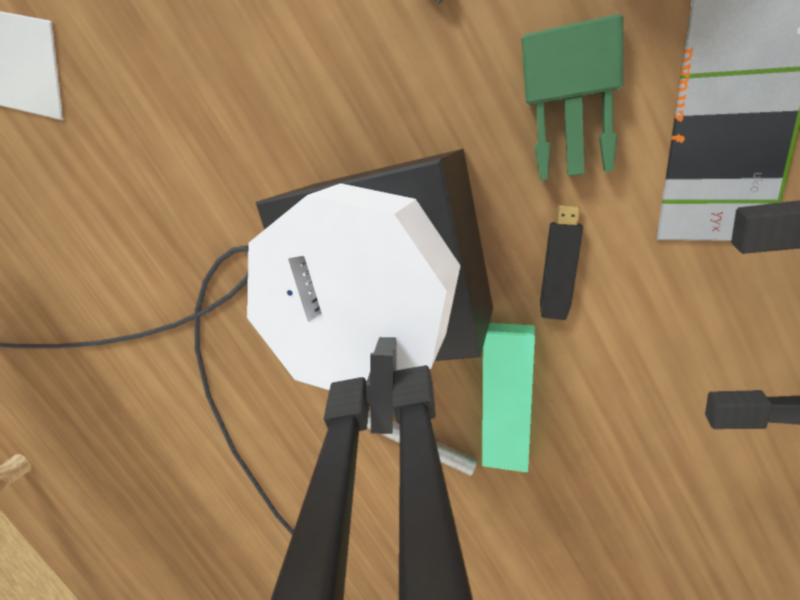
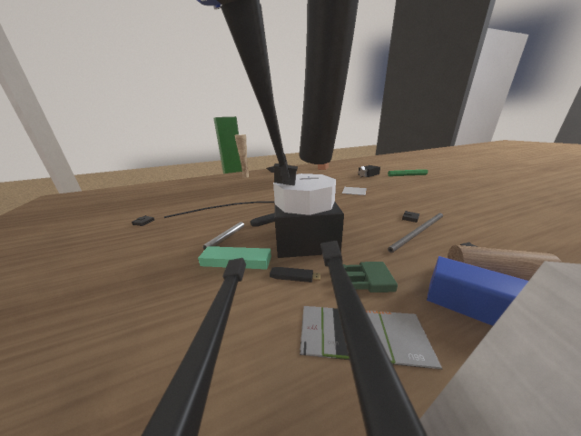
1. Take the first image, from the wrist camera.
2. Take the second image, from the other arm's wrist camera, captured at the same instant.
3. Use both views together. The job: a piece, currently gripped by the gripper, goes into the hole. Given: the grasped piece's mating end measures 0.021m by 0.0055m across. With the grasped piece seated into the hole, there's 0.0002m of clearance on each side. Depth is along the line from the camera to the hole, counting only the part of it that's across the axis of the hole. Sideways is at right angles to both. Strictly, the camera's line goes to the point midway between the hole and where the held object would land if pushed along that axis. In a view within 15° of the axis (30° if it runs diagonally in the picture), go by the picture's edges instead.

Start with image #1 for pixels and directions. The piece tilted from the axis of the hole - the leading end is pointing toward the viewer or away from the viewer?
Away

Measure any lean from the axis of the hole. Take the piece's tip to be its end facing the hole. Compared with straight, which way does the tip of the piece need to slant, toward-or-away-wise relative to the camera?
Toward the camera

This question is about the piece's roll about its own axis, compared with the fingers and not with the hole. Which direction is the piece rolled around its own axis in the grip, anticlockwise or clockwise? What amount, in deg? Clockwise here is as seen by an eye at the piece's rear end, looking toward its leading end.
Clockwise, 13°

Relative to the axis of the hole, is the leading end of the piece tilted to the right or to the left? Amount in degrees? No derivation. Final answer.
Left, 4°

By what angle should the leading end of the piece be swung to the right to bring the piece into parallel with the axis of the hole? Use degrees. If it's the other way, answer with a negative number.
4

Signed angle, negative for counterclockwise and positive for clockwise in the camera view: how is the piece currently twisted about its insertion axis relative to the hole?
13°

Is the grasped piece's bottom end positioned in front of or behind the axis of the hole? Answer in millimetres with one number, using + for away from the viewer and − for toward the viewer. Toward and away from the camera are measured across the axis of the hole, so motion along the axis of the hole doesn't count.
0
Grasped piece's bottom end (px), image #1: [387, 369]
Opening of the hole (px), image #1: [306, 290]
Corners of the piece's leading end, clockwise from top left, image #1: [378, 336], [396, 336], [396, 402], [378, 401]
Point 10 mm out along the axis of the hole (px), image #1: [290, 301]
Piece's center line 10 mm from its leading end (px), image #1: [384, 382]
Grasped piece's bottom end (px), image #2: [284, 183]
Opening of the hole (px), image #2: [309, 178]
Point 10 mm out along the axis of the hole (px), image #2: [309, 169]
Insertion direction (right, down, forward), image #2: [0.04, 0.90, 0.43]
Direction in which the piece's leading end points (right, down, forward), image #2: [-0.07, 0.78, 0.62]
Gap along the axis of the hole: 2 mm
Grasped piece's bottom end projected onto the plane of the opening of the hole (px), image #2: [284, 185]
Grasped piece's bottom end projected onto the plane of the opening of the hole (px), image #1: [389, 366]
